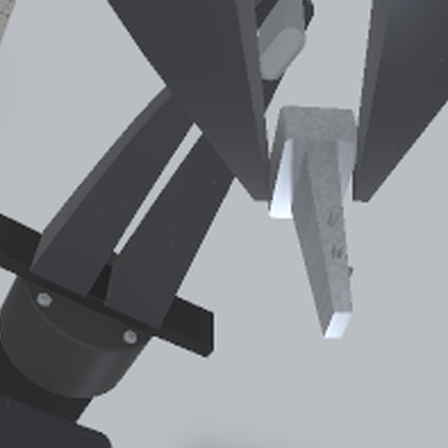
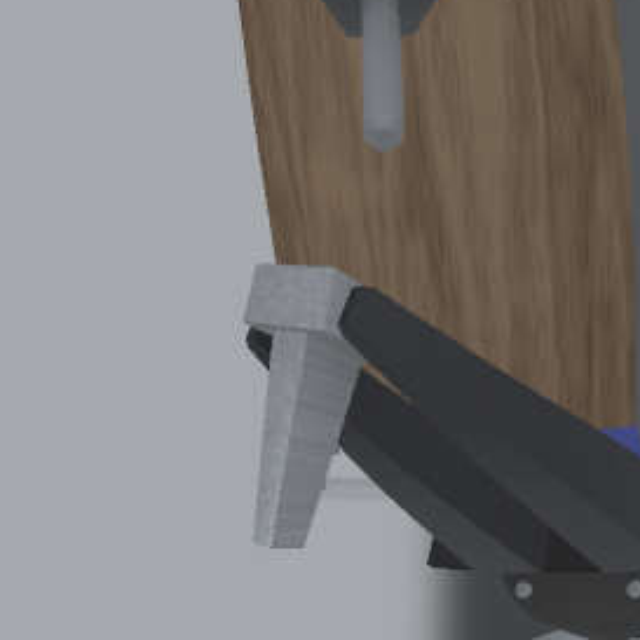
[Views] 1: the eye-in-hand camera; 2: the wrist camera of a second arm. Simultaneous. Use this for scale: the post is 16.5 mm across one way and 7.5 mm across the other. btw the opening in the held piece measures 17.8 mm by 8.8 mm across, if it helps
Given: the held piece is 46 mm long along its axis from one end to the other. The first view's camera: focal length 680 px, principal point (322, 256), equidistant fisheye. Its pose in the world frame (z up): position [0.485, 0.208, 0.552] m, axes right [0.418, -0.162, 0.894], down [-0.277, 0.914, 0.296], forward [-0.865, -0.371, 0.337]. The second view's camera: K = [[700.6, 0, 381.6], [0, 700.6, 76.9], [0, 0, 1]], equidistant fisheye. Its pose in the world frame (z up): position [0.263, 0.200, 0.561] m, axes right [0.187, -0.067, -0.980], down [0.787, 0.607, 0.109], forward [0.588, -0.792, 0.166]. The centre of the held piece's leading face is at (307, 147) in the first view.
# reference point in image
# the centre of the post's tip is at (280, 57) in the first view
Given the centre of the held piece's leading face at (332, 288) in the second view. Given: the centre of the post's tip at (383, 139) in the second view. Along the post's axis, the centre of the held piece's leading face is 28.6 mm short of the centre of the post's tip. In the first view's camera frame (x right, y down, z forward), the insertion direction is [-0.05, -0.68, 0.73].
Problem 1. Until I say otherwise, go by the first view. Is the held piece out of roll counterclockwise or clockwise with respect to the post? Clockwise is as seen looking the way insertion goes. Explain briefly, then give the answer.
Across its leading end, its midline runs from (272, 146) to (341, 149)
Matched to the post, that would run from (278, 134) to (334, 159)
So it's rolled about 27° counterclockwise
Final answer: Counterclockwise
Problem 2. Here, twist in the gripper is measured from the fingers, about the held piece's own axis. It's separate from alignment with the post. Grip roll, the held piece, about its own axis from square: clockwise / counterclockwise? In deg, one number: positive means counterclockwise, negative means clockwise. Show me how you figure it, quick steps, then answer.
Across its leading end, its midline runs from (272, 146) to (341, 149)
Square in the fingers, that would run from (271, 150) to (342, 144)
So it's rolled about 10° clockwise
Final answer: -10
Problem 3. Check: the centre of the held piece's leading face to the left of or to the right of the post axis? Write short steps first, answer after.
Leading end at (307, 147), post at (280, 57)
Gap along the axis ≈ 28.6 mm
Pushed straight on, it lands at (303, 87)
Its miss has a component of 21.6 px right
Scale that way ≈ 3.92 px/mm
Offset = 21.6 / 3.92 = 5.5 mm
Final answer: Right
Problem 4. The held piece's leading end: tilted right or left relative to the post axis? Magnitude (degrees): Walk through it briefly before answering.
Leading end at (307, 147)
30 mm back along its center line: (325, 256)
If it were straight, that would be at (313, 234)
The difference has a component of 12.8 px right
At about 5.16 px/mm, that's 12.8 / 5.16 = 2.5 mm
Its tail end leans asin(2.5 / 30) = 5° that way, so its leading end points left
Final answer: Left, 5°
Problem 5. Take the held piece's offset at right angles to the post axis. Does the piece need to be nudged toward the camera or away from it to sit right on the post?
Toward it
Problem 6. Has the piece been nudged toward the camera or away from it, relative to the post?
Away from it
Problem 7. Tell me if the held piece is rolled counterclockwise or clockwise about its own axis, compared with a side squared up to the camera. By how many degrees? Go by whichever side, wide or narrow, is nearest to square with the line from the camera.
Clockwise, 17°
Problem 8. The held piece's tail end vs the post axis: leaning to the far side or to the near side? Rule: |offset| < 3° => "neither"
Far side
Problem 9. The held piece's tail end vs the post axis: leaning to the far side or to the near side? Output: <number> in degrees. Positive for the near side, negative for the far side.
-12
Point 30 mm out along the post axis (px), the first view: (280, 118)
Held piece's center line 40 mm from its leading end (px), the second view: (285, 513)
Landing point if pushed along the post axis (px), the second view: (331, 134)
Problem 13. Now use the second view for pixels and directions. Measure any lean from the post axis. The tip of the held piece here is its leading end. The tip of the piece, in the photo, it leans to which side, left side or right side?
right
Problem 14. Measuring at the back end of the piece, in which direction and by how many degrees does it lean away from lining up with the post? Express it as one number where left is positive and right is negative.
+12°
